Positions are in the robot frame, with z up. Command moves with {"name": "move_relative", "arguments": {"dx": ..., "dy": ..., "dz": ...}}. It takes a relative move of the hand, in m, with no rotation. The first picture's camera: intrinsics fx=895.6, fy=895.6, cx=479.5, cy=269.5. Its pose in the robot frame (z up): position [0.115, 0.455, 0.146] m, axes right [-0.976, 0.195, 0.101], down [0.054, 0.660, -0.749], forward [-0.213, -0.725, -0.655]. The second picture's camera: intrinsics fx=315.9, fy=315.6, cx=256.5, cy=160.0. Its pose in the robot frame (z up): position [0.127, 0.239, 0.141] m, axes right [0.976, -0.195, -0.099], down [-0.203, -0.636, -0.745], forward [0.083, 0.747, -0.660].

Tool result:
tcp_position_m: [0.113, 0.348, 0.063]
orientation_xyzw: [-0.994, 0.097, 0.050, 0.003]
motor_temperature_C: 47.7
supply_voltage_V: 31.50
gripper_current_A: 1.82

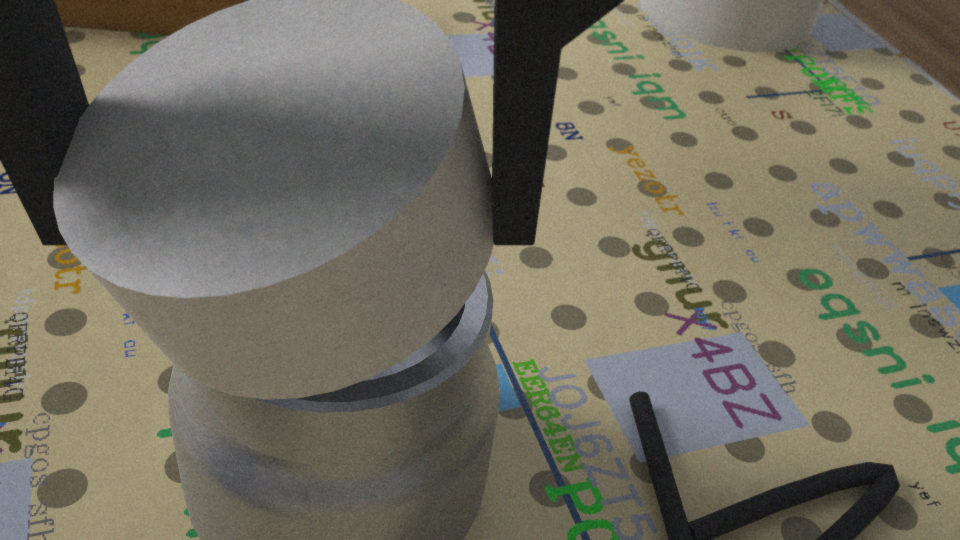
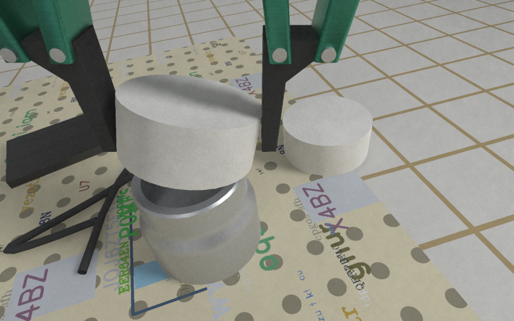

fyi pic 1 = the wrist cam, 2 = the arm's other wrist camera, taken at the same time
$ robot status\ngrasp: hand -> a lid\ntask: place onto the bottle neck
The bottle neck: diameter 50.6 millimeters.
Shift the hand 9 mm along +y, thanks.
{"name": "move_relative", "arguments": {"dx": 0.000, "dy": 0.009, "dz": 0.000}}
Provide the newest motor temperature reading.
47.7 C
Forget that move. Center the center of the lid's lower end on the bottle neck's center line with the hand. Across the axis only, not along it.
{"name": "move_relative", "arguments": {"dx": -0.003, "dy": 0.000, "dz": 0.000}}
